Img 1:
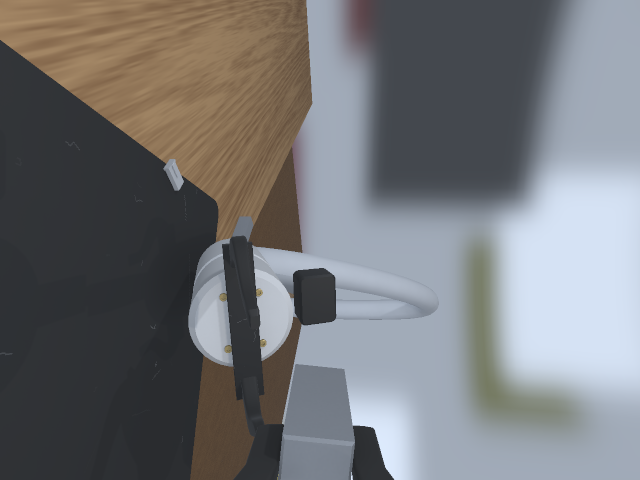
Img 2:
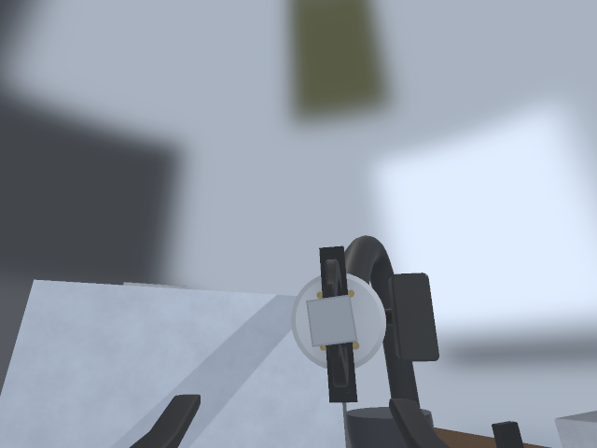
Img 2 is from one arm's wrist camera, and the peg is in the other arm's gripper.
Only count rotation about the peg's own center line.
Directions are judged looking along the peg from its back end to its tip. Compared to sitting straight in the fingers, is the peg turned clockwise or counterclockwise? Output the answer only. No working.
clockwise
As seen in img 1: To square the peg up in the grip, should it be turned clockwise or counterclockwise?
counterclockwise
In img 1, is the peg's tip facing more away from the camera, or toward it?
away
